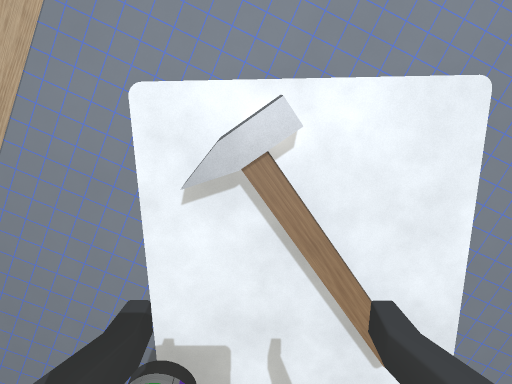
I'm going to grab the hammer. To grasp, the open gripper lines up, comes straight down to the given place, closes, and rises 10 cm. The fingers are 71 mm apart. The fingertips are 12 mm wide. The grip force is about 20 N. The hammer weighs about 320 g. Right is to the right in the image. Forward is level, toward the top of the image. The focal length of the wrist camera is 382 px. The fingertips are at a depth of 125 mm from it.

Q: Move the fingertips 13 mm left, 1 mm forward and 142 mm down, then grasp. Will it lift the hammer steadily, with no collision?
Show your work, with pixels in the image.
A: Open fingertips: [185, 192] and [289, 193]
Their height above the table: 13 mm
Way in: a finger hits the hammer at [182, 189].
Answer: No.
